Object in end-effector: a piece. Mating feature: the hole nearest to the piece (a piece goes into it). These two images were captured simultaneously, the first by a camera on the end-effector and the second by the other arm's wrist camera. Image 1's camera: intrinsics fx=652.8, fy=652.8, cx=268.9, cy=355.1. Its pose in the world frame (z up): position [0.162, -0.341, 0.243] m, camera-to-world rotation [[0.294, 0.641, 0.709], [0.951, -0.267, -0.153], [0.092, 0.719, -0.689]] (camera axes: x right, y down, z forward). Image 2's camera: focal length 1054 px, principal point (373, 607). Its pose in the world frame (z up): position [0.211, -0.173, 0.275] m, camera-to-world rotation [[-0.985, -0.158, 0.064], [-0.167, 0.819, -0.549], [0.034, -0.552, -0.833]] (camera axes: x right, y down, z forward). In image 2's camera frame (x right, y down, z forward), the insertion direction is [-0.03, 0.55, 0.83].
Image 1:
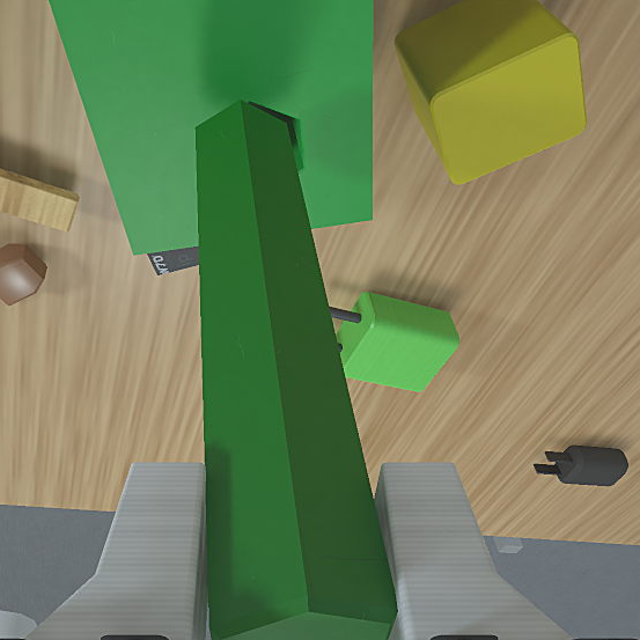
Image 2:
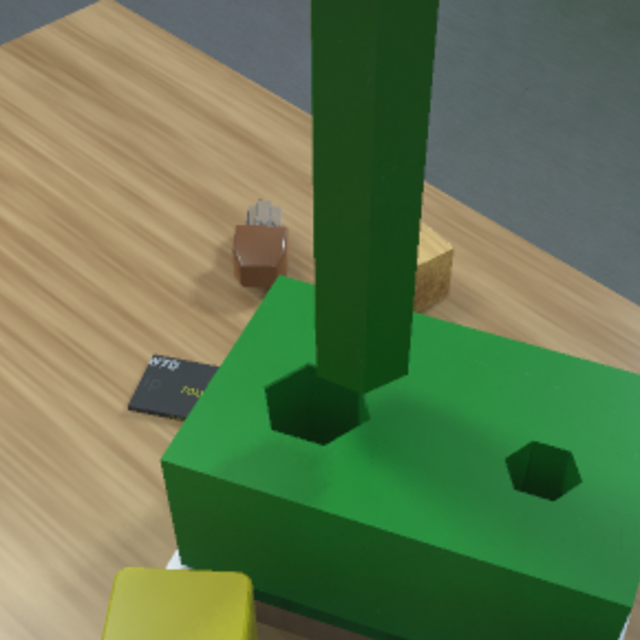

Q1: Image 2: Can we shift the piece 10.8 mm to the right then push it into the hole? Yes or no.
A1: No. That move goes the wrong way. Turn the piece 6 degrees anticlockwise, as seen from its back end. Move the piece 10.8 mm to the left. Then guide it straight in.
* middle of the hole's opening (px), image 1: (257, 152)
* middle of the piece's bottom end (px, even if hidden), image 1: (241, 146)
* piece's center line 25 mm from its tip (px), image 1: (248, 204)
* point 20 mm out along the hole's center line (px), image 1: (263, 192)
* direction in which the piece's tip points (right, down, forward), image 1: [-0.09, -0.72, 0.69]
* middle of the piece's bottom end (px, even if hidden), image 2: (360, 360)
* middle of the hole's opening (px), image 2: (316, 403)
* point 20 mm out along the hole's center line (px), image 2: (315, 342)
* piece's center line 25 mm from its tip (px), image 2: (363, 274)
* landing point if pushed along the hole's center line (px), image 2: (359, 404)
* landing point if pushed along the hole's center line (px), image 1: (238, 118)
